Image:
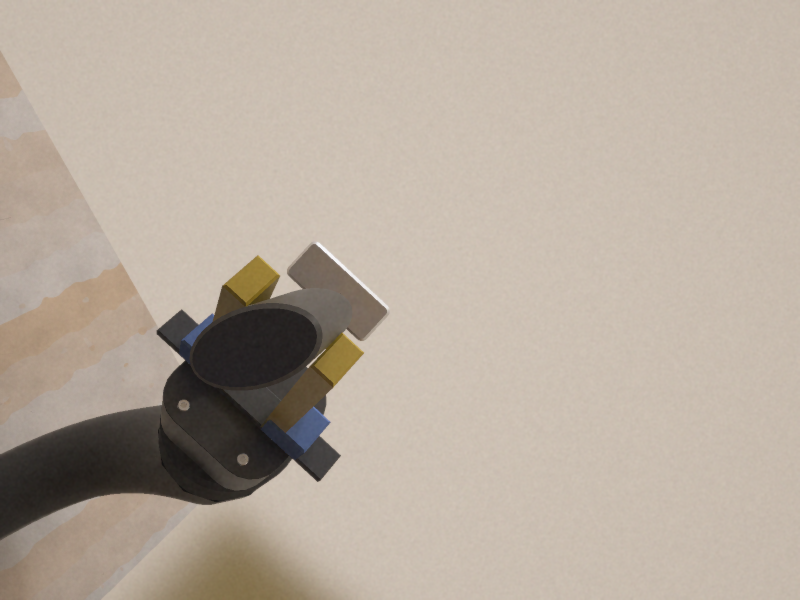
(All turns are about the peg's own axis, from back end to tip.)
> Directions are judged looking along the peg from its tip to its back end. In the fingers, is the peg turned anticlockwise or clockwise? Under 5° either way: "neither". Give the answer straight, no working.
clockwise
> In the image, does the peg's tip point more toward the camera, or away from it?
toward
